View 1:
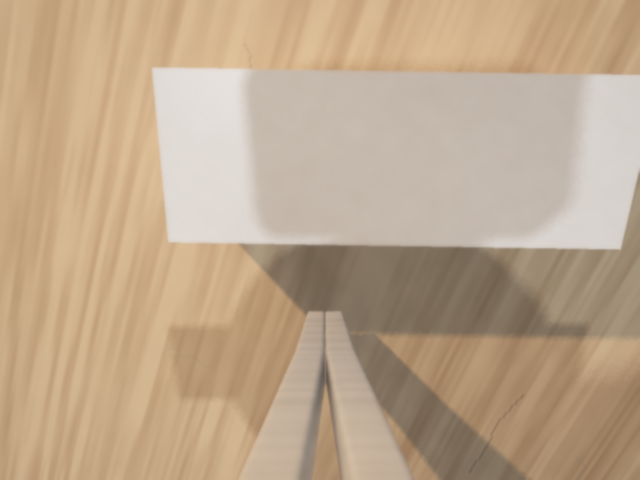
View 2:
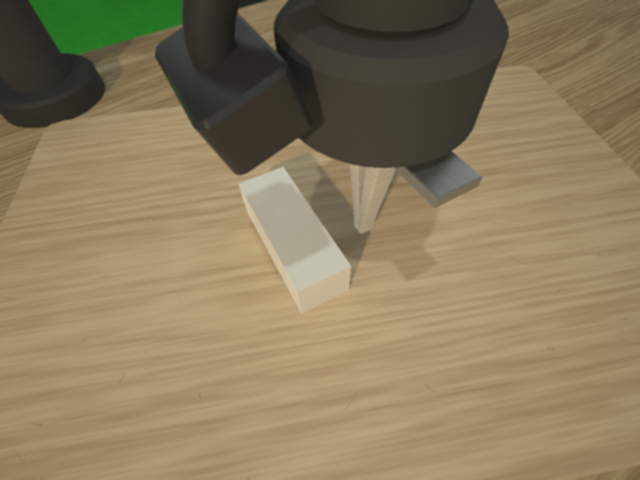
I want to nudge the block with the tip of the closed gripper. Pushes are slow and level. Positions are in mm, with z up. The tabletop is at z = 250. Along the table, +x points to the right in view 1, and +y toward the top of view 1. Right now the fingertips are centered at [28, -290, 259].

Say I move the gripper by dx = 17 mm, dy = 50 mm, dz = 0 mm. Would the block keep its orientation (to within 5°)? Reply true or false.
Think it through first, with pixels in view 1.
The push goes from [325, 327] to [403, 120].
In view 1, it goes mostly up.
The center of mass is at [389, 153].
The push's line passes through the center of mass.
Pushing up, through the center of mass, slides it with almost no turn.
Answer: true

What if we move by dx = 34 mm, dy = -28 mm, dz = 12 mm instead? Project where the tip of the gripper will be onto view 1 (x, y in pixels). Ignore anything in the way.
[466, 458]

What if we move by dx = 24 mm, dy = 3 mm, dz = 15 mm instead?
[438, 351]

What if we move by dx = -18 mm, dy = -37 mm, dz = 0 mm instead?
[258, 449]

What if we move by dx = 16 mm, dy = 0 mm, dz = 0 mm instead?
[389, 328]
